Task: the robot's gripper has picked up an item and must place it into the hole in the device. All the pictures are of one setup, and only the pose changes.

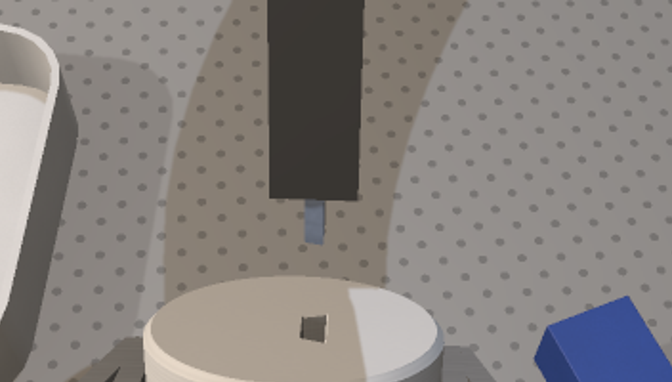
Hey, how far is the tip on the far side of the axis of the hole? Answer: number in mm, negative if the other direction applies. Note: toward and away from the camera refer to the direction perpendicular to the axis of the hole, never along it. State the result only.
0.0
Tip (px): [315, 234]
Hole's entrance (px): [314, 327]
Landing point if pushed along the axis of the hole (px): [314, 327]

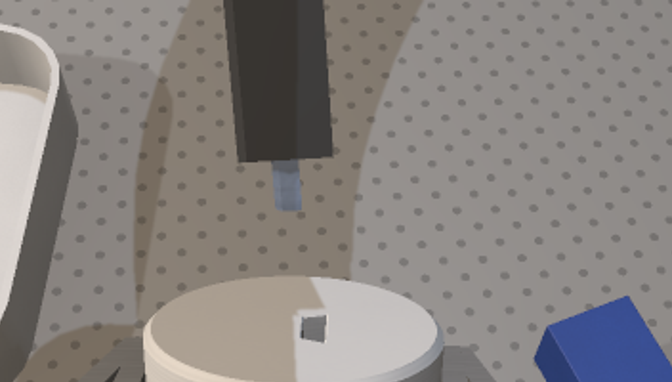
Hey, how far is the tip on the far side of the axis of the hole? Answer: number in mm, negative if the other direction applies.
1.8
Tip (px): [287, 209]
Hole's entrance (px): [314, 327]
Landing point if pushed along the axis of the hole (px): [288, 321]

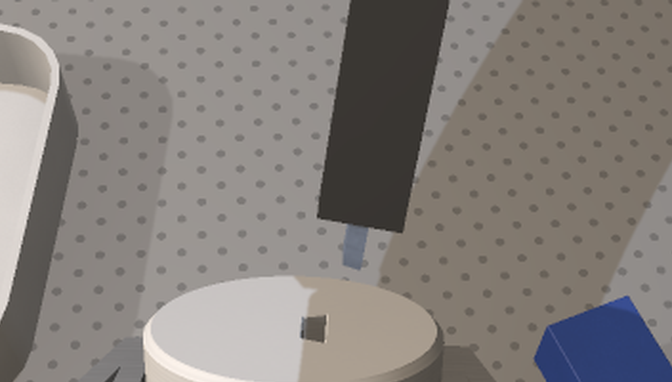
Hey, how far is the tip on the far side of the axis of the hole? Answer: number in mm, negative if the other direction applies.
-0.2
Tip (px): [351, 258]
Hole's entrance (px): [314, 327]
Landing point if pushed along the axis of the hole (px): [349, 328]

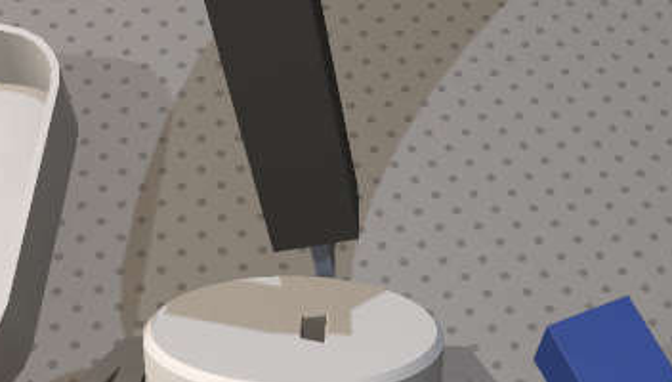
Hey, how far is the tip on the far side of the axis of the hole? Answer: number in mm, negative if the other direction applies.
-0.1
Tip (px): [326, 260]
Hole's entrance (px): [314, 327]
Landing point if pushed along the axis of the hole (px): [325, 327]

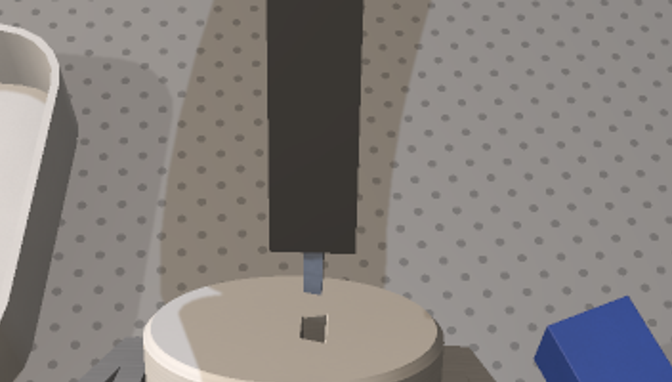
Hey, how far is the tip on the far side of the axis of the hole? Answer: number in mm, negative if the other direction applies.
-0.2
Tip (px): [313, 283]
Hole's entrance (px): [314, 327]
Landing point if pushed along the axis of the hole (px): [313, 327]

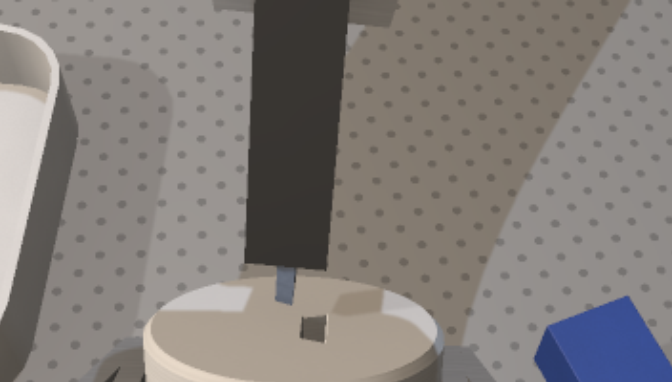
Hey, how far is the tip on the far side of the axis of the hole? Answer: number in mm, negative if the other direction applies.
5.0
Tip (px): [285, 291]
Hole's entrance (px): [314, 327]
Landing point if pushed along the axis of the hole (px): [285, 312]

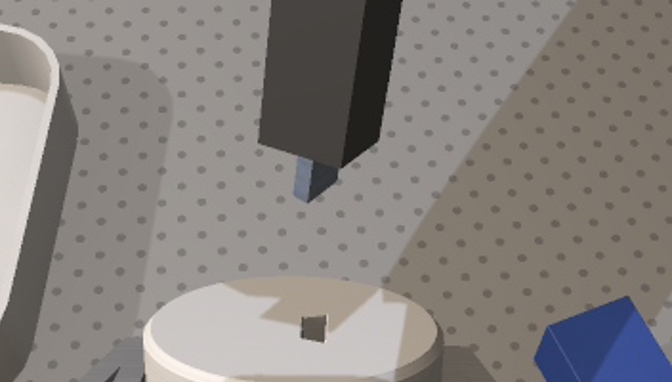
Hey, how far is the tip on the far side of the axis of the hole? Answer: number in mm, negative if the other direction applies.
-2.0
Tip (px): [313, 190]
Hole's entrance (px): [314, 327]
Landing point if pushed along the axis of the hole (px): [312, 333]

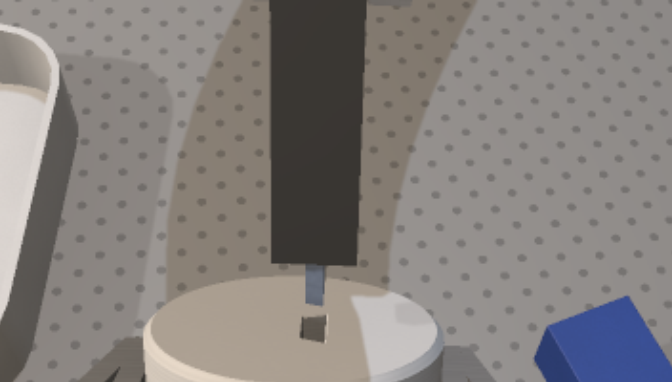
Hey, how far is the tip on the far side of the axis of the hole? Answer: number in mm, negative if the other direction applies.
-0.1
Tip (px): [315, 294]
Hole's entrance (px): [314, 327]
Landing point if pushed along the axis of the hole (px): [314, 327]
